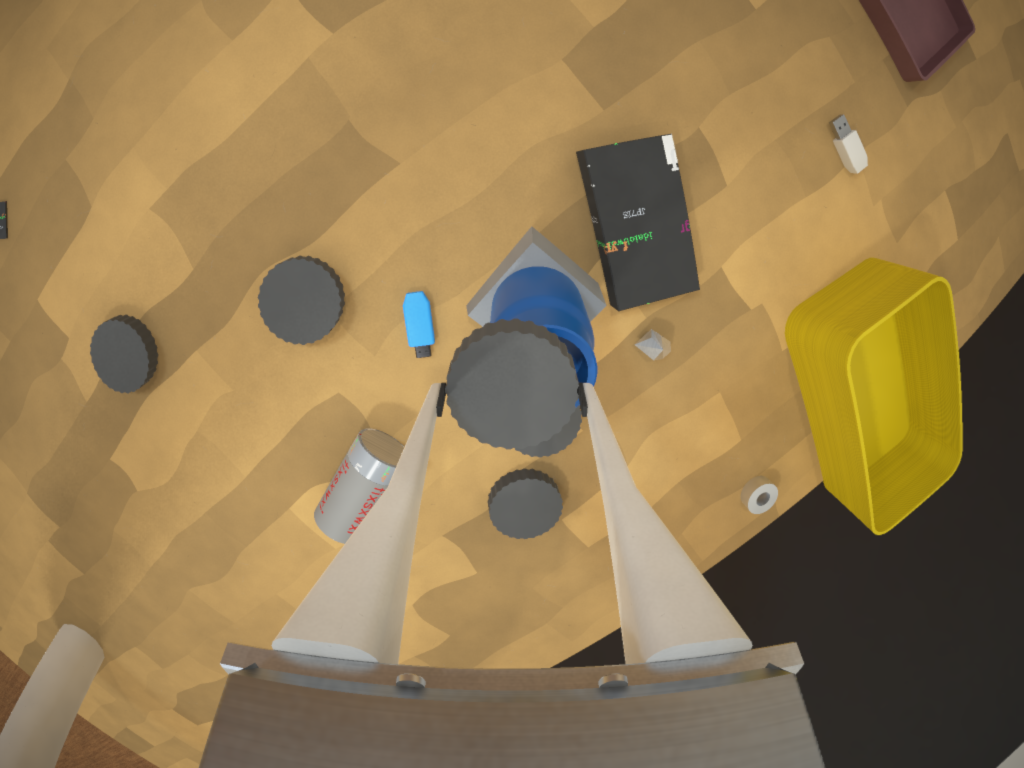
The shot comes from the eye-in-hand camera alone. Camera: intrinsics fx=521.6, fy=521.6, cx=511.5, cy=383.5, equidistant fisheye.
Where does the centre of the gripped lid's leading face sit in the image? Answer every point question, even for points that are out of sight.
(512, 378)

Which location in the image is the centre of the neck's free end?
(545, 374)

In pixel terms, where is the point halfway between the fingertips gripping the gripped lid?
(512, 386)

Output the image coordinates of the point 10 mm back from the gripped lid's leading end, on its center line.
(511, 391)

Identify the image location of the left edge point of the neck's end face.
(494, 377)

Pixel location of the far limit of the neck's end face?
(546, 417)

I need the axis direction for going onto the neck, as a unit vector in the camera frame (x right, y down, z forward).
[0.00, -0.49, 0.87]

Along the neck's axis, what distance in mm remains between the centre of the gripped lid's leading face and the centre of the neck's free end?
7.2 mm

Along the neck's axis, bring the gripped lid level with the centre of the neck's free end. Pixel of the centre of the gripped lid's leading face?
(512, 368)

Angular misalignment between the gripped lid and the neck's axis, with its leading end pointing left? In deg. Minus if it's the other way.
0

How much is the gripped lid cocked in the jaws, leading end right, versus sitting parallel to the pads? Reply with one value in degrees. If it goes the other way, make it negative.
0

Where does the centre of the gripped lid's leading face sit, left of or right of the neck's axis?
left

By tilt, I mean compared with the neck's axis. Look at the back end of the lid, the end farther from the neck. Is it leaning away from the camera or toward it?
Toward it

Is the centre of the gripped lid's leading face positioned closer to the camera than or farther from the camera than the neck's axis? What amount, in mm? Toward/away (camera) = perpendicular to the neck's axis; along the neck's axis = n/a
closer, 3.2 mm

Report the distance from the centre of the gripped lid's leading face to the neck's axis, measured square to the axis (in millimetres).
12.4 mm
